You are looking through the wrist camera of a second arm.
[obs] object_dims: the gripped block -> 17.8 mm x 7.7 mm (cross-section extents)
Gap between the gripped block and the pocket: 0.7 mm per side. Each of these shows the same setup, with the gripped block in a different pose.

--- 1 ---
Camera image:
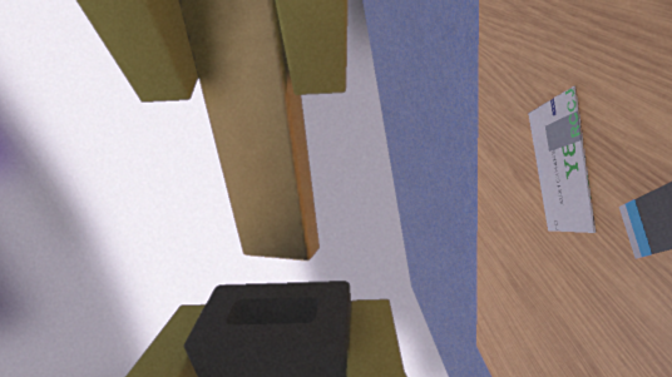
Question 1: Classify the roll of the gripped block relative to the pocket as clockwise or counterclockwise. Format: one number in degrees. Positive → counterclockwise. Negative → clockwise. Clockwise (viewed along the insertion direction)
-14
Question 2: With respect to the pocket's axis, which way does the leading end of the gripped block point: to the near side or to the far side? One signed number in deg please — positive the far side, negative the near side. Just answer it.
-3
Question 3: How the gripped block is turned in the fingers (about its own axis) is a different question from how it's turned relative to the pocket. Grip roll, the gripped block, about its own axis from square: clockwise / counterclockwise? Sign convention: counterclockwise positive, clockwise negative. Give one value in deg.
-14

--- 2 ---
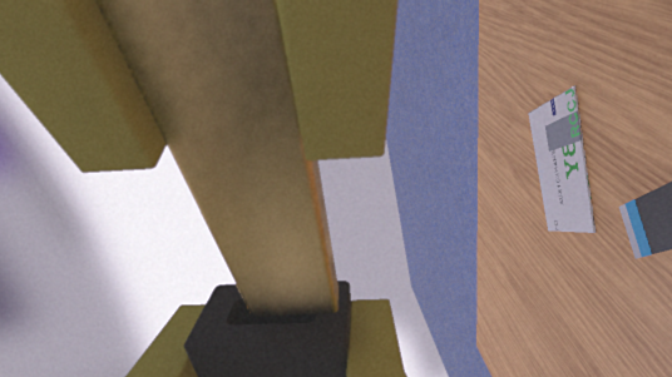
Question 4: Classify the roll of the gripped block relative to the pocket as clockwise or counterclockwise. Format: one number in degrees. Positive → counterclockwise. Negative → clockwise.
1
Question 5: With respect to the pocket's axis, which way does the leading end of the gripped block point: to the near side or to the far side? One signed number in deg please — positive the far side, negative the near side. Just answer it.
15
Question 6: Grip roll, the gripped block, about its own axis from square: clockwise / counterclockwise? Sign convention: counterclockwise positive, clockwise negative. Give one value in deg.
0

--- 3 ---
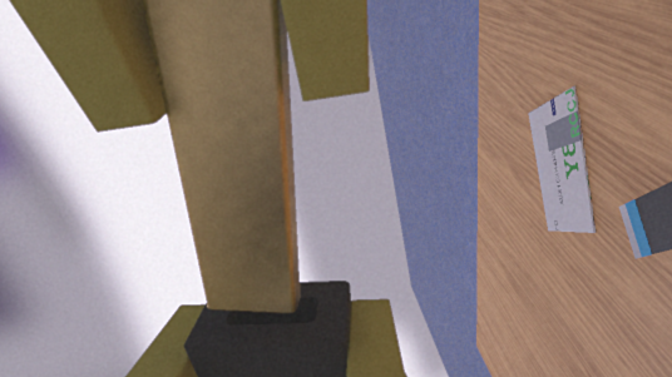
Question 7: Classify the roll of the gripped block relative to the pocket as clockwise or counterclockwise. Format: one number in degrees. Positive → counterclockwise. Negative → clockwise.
0
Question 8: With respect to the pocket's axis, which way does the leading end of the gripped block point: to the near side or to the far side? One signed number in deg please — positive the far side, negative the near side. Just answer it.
-3
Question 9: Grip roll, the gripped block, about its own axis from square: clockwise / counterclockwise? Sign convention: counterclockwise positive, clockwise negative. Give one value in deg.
1

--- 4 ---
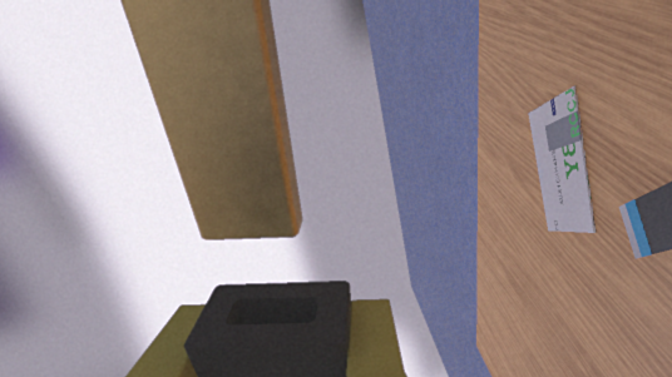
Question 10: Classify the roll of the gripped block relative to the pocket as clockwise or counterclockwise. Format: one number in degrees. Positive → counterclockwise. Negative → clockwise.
0
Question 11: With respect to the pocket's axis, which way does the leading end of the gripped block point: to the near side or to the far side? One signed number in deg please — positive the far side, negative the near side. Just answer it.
0

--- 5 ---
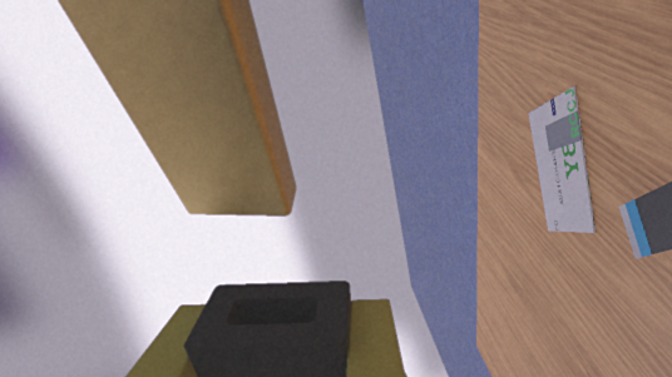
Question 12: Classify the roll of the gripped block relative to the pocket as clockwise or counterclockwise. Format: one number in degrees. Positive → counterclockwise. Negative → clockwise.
-4
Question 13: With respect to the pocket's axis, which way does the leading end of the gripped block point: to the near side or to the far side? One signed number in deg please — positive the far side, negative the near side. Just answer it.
21

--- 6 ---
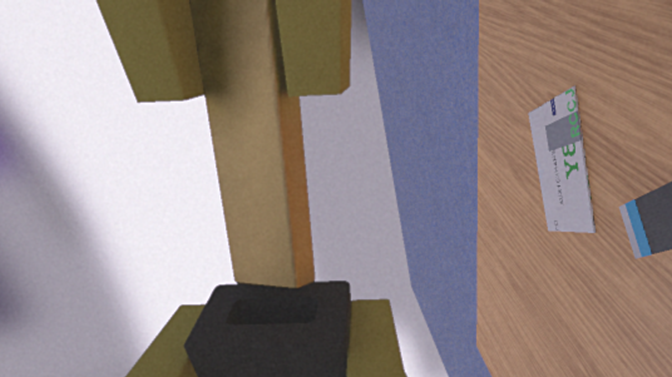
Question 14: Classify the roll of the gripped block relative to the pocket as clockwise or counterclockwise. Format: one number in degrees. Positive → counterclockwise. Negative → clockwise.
-24
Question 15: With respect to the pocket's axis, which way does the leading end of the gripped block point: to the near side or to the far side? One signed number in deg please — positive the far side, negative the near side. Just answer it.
-18
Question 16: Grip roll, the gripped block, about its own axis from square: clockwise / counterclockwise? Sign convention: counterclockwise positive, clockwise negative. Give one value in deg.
-21

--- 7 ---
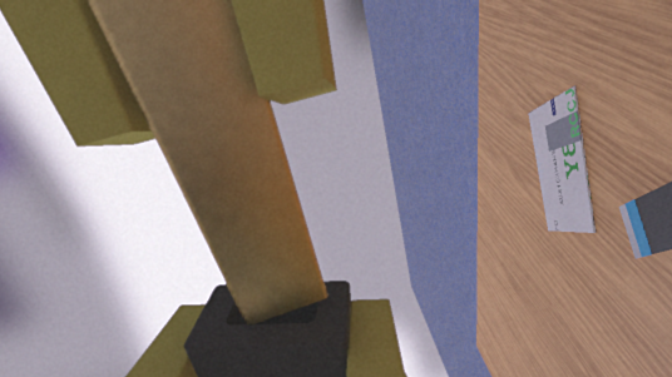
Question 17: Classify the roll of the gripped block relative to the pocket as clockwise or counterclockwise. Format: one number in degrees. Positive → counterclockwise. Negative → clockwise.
20
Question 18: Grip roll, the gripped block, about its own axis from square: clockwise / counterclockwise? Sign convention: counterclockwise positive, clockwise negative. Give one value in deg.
19
